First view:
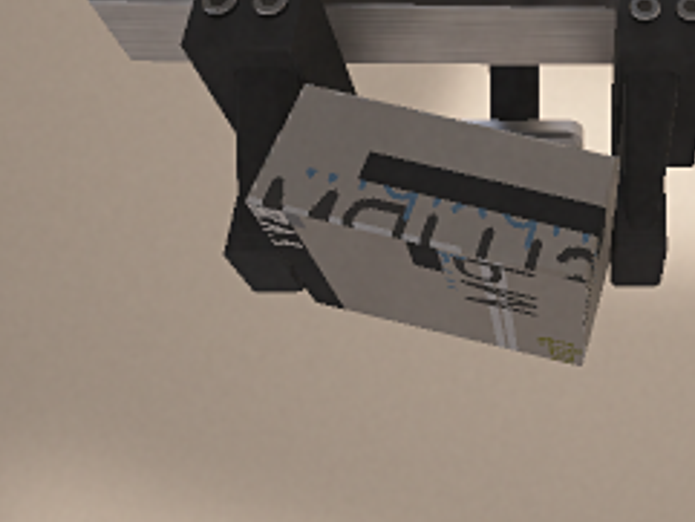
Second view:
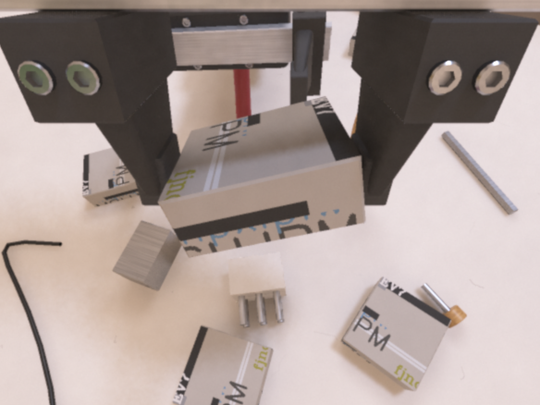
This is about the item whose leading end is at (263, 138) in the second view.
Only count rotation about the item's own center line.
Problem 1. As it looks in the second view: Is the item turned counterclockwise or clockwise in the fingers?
counterclockwise

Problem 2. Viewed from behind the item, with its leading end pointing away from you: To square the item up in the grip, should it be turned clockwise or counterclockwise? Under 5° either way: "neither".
clockwise
